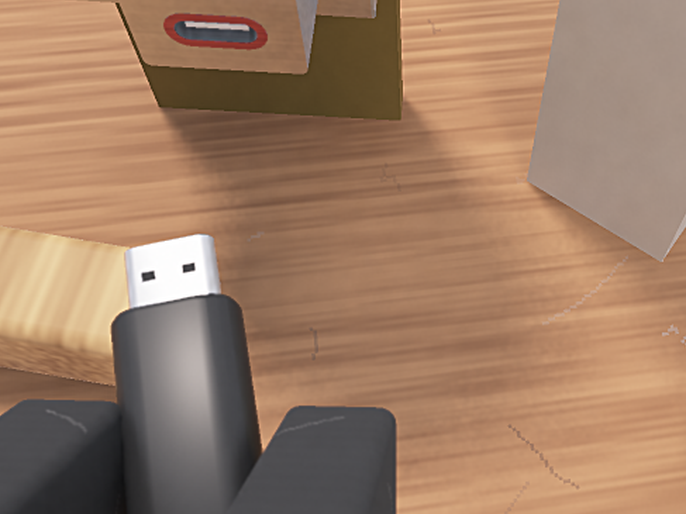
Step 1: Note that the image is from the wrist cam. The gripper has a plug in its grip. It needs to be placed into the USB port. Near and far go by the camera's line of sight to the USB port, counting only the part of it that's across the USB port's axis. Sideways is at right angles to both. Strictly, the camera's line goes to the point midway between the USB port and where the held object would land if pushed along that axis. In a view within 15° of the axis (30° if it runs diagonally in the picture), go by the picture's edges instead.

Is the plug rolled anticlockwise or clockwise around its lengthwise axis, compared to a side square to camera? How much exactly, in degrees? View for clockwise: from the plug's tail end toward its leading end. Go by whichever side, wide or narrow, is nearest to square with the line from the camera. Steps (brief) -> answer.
Across its leading end, its midline runs from (124, 253) to (212, 236)
Square to the camera, that would run from (122, 249) to (214, 240)
So it's rolled about 14° anticlockwise
Answer: 14° anticlockwise
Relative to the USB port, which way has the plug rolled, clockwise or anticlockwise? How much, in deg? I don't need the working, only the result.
3° anticlockwise
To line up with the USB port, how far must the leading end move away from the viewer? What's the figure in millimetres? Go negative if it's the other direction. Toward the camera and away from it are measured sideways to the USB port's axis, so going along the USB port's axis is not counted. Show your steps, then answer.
Leading end at (169, 244), USB port at (215, 31)
Gap along the axis ≈ 25.6 mm
Pushed straight in, it lands at (212, 35)
Its miss has a component of 4.4 px away from the viewer
Scale that way ≈ 6.05 px/mm
Offset = 4.4 / 6.05 = 0.7 mm
Answer: -0.7
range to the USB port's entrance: 10.4 cm
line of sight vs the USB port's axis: 50°
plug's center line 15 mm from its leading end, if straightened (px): (137, 396)
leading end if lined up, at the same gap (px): (172, 241)
